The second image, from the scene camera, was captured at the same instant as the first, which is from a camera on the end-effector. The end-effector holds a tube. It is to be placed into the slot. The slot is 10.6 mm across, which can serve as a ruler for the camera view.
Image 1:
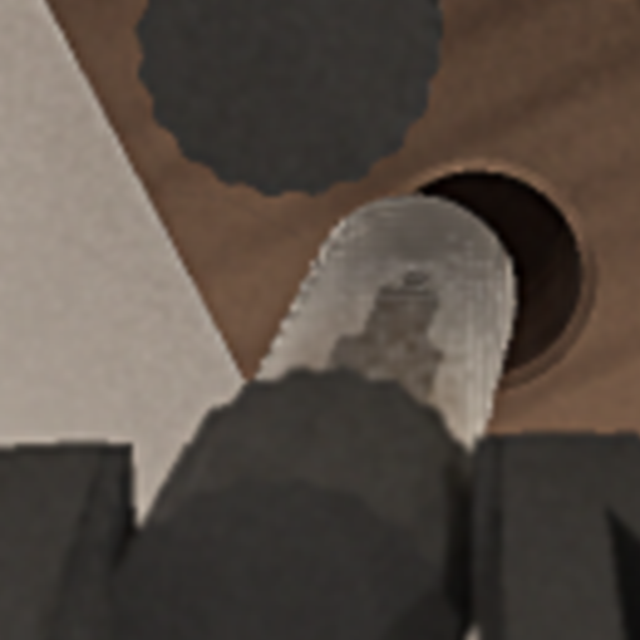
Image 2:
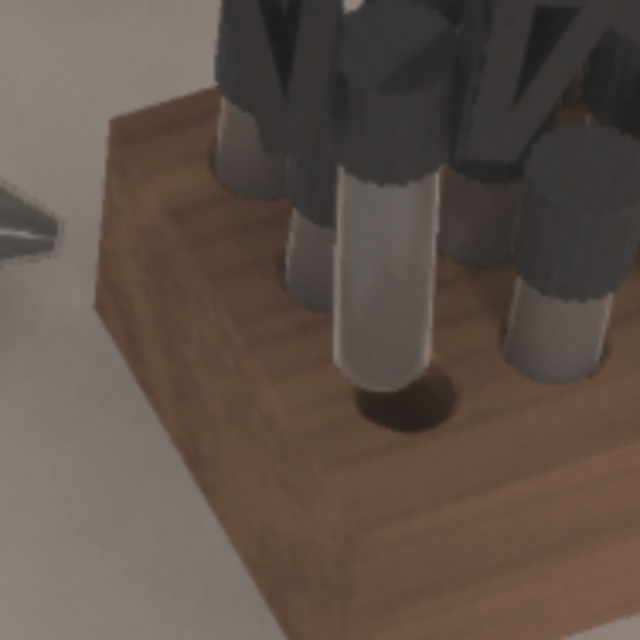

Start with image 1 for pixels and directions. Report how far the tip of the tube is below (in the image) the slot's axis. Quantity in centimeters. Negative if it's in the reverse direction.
0.0

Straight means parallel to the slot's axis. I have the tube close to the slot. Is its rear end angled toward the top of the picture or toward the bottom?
Bottom

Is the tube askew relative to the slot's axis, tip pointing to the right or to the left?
right

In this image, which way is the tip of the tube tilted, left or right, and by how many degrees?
Right, 4 degrees
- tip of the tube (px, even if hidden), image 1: (414, 290)
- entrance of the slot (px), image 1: (476, 277)
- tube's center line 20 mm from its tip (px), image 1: (372, 402)
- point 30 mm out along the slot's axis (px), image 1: (476, 426)
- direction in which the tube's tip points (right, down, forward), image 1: [0.18, -0.28, 0.94]
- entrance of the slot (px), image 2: (405, 388)
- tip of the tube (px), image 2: (381, 357)
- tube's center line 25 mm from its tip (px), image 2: (387, 211)
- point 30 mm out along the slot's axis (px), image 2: (436, 208)
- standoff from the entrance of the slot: 0.5 cm
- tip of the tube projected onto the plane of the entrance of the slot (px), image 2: (376, 384)
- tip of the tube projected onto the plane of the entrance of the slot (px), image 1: (415, 270)
